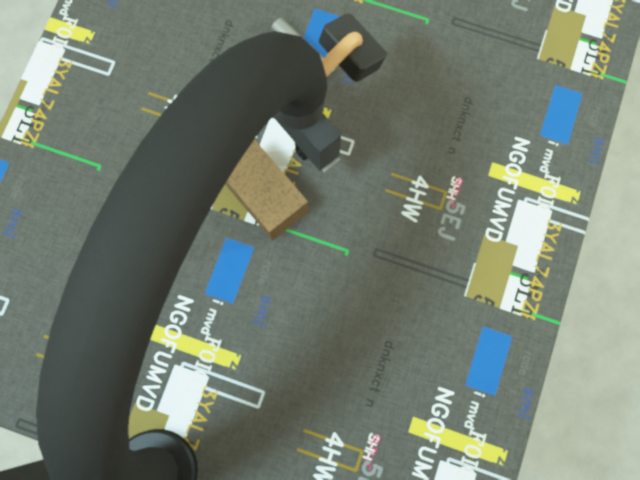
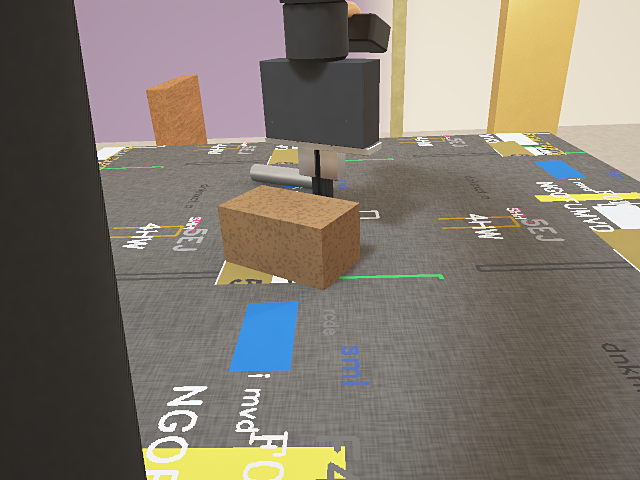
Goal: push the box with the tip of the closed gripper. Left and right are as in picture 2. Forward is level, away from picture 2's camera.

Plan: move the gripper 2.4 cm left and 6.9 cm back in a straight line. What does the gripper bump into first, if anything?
The box
